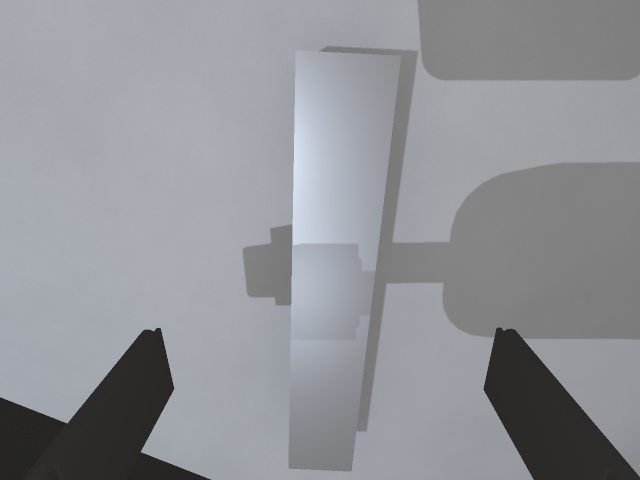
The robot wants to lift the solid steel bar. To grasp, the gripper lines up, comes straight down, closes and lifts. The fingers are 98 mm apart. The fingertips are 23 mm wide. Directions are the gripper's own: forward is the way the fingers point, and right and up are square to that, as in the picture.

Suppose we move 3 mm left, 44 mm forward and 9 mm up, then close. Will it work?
Yes
